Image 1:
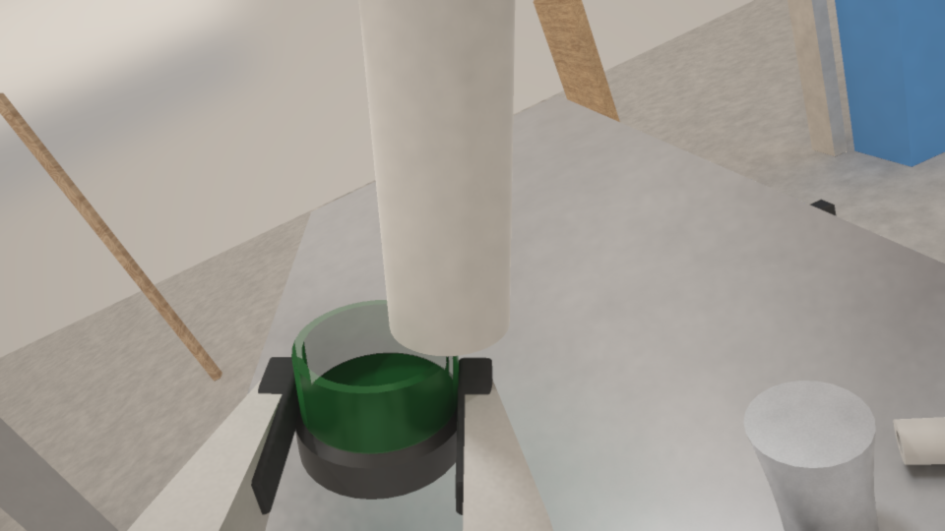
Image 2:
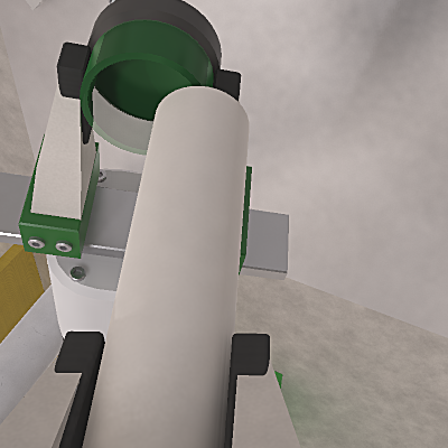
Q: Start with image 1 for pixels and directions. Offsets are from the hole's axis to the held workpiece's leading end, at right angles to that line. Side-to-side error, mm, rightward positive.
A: 14 mm
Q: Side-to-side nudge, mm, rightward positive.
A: -14 mm
